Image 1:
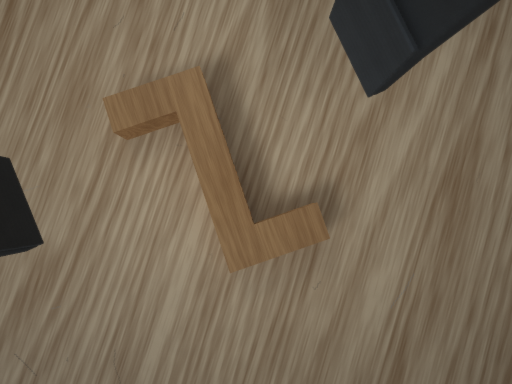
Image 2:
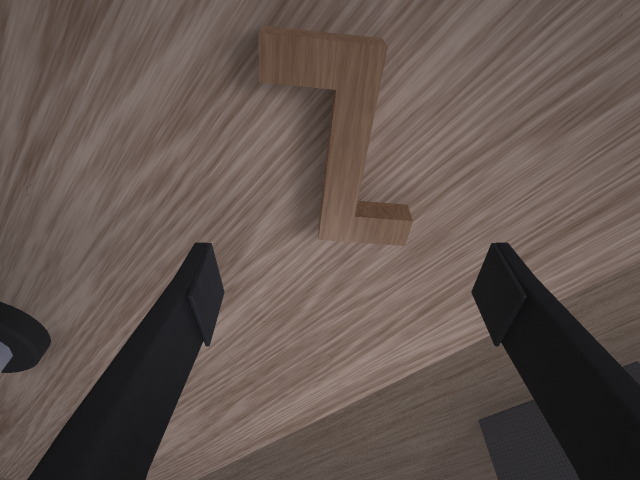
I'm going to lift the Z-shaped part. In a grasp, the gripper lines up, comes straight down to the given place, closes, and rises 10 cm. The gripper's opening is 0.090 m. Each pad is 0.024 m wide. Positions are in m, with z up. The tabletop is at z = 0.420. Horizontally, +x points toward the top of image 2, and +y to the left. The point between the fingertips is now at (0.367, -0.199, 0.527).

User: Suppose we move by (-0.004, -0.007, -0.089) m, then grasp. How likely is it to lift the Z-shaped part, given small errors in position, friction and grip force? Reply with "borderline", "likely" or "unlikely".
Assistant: borderline
